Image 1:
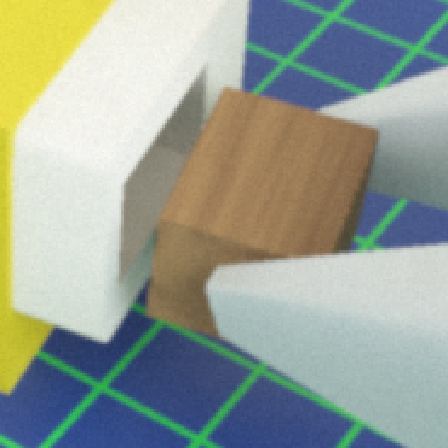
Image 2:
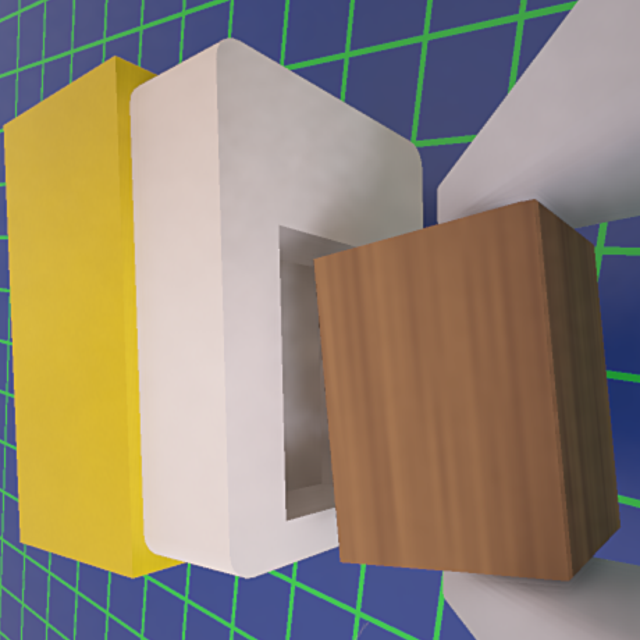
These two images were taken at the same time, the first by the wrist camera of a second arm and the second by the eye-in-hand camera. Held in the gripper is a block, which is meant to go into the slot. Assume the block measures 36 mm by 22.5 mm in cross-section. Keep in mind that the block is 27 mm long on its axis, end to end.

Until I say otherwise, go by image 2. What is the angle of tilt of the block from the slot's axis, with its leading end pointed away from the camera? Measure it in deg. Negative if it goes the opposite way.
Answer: -3

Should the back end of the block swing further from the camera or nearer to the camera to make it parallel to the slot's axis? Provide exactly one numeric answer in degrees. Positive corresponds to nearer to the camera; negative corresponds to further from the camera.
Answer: 3

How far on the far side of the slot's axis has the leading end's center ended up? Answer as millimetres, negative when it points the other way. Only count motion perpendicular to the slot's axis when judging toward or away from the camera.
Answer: 0.3

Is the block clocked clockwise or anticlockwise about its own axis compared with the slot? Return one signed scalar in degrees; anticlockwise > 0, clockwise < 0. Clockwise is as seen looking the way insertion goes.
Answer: 0

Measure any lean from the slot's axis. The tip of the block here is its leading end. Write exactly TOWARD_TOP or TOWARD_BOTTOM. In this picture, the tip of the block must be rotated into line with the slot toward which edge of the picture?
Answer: TOWARD_TOP

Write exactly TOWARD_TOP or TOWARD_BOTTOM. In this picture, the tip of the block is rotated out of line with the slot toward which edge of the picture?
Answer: TOWARD_BOTTOM
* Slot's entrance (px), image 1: (163, 171)
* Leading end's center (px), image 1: (185, 197)
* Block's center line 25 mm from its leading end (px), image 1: (329, 241)
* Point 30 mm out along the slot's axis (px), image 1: (331, 225)
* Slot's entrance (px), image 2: (342, 374)
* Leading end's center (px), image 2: (377, 406)
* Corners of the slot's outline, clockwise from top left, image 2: (278, 224), (387, 255), (392, 491), (285, 521)
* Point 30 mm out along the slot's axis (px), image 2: (552, 368)
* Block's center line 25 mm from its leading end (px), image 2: (563, 388)
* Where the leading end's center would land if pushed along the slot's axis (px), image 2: (344, 406)
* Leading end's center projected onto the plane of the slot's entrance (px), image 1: (153, 187)
